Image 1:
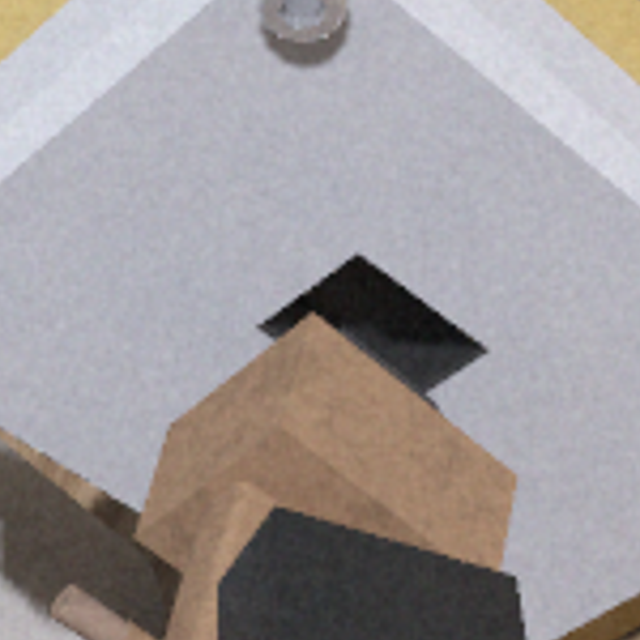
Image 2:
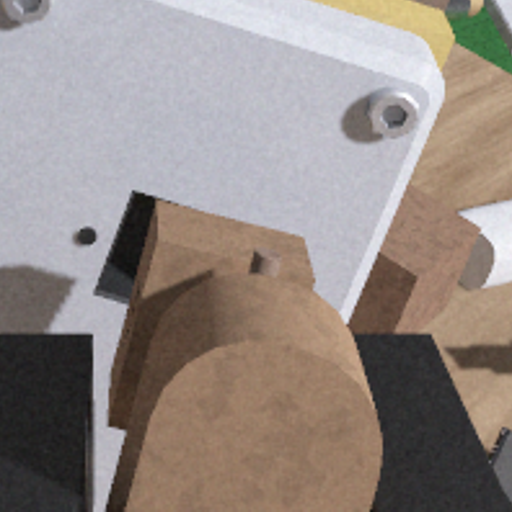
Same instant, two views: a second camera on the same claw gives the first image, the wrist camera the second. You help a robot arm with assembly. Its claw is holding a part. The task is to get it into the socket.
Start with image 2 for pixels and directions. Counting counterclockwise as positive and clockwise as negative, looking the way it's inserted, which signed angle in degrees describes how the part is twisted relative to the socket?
4°
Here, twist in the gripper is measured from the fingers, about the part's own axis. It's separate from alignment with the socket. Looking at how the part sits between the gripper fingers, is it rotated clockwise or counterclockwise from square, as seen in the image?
Clockwise
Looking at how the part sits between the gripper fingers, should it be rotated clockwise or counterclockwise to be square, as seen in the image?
Counterclockwise
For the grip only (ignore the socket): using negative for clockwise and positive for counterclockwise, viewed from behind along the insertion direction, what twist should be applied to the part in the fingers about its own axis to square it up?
15°
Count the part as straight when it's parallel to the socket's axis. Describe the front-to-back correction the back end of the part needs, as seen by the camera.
Leaning away from the camera
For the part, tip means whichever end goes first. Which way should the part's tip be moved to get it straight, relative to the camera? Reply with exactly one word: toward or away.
toward
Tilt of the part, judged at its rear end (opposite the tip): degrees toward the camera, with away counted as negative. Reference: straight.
11°
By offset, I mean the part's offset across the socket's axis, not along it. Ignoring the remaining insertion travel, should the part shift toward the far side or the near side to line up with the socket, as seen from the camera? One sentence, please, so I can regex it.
It should shift toward the far side.
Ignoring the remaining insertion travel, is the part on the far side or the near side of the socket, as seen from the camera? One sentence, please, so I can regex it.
It is on the near side.
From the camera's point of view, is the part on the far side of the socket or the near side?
The near side
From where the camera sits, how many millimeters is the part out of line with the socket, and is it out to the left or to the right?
4.8 mm, to the right
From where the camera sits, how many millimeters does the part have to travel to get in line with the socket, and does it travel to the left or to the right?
4.8 mm, to the left
